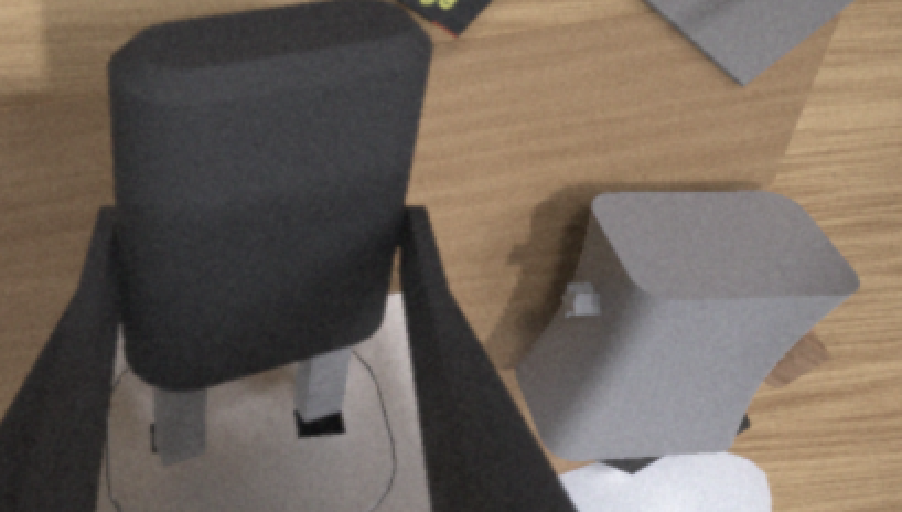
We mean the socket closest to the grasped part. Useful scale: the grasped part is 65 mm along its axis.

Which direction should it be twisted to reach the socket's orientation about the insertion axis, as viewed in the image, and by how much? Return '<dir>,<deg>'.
clockwise,16
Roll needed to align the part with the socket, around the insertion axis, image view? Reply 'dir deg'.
cw 16
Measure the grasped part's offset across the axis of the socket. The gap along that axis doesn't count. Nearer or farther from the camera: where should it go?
farther
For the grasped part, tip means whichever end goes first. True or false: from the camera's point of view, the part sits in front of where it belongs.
True
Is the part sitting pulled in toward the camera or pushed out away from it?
Pulled in toward the camera, 2.4 mm.
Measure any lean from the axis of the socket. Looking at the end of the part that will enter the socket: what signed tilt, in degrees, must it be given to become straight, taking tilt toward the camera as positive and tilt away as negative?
-6°
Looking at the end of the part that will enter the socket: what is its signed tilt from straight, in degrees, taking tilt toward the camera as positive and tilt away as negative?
6°
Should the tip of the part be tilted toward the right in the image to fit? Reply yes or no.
yes
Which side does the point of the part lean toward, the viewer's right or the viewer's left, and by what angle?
The viewer's left, 2°
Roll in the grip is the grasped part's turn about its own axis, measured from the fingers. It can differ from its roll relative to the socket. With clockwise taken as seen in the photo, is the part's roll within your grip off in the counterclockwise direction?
Yes
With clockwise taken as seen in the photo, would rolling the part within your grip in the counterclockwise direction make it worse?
Yes
